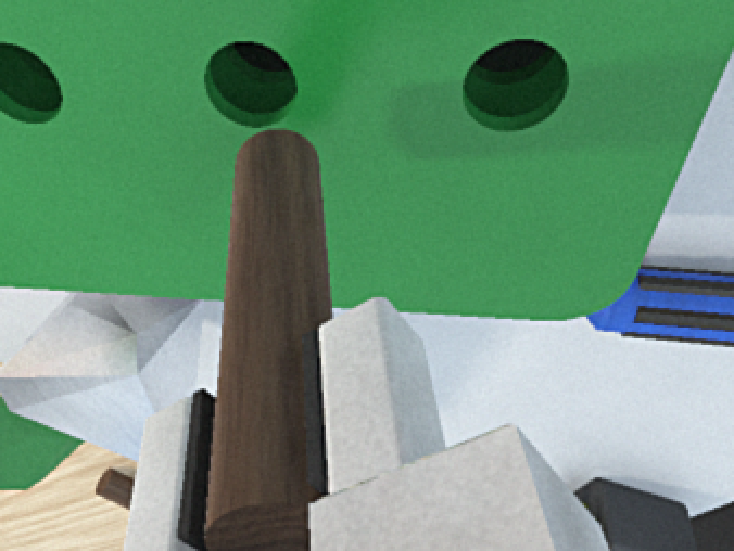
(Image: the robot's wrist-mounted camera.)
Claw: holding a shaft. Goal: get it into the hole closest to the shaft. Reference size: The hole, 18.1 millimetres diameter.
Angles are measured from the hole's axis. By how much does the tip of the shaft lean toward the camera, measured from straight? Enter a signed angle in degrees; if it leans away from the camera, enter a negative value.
-8°
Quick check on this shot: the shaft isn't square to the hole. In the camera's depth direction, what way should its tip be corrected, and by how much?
Toward the camera, 8°
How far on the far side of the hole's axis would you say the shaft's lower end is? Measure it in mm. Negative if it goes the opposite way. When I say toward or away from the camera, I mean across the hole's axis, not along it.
+7
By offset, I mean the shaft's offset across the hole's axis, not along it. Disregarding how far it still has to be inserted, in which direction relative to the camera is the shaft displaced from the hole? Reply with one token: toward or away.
away
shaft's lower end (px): [277, 167]
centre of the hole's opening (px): [250, 86]
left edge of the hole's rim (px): [205, 70]
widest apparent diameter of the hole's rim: 96 px
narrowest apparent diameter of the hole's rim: 83 px
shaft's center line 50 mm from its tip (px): [278, 360]
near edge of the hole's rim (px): [262, 43]
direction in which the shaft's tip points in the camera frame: [0.00, -0.70, 0.71]
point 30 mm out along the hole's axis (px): [215, 184]
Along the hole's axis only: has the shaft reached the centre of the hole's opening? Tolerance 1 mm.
no
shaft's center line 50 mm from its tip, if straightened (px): [219, 380]
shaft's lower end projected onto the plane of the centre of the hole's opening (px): [287, 130]
